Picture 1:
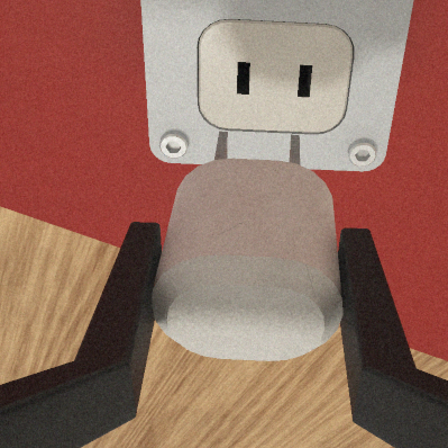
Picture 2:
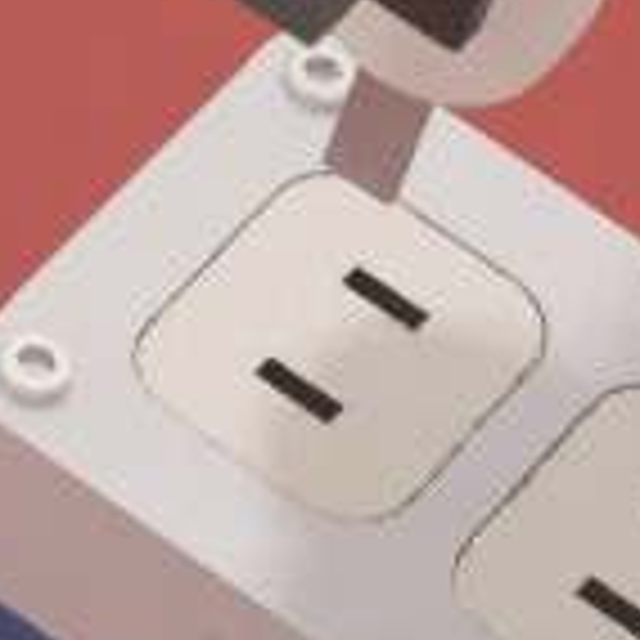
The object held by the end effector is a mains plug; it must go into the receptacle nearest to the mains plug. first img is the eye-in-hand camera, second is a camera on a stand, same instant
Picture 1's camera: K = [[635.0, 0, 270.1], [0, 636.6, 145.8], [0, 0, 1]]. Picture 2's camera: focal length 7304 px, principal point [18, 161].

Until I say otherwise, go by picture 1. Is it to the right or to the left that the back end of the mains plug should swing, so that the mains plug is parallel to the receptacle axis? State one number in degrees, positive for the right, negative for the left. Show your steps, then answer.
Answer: Tip at [258, 147]
30 mm back along its center line: [250, 263]
If it were straight, that would be at [255, 263]
The difference has a component of 4.9 px to the left
At about 7.13 px/mm, that's 4.9 / 7.13 = 0.7 mm
Its back end leans asin(0.7 / 30) = 1° that way, so its tip points to the right
=> +1

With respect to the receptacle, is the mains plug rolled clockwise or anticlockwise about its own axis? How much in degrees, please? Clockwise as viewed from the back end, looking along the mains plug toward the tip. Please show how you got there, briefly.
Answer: Across its tip, its midline runs from [219, 145] to [298, 148]
Matched to the receptacle, that would run from [219, 144] to [298, 149]
So it's rolled about 1° anticlockwise
=> anticlockwise, 1°

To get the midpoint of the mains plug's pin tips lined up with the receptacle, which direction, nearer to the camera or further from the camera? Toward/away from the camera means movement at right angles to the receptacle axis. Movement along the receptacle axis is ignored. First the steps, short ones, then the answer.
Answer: Picture 1: tip at [258, 147], receptacle at [274, 79]
Picture 2: tip at [400, 137], receptacle at [342, 344]
Let g be the gap along the axis, d the offset away from picture 1's camera, and s the offset to the right in picture 1
s ≈ -2.8 mm
In picture 1 it looks 12.0 mm out along the axis: 0.45 g + 0.89 d + 0.02 s = 12.0
In picture 2 it looks 16.5 mm out along the axis: 0.65 g + 0.19 d - 0.74 s = 16.5
Solving: g = 21.4 mm, d = 2.7 mm
=> nearer

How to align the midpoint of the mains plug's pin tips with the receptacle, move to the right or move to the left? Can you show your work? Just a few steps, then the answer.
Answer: Tip at [258, 147], receptacle at [274, 79]
Gap along the axis ≈ 21.6 mm
Pushed straight in, it lands at [260, 90]
Its miss has a component of 13.4 px to the left
Scale that way ≈ 4.82 px/mm
Offset = 13.4 / 4.82 = 2.8 mm
=> right
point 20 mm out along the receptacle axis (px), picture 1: [274, 130]
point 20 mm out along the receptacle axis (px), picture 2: [405, 188]
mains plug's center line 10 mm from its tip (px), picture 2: [434, 54]
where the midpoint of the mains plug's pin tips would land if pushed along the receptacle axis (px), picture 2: [333, 306]
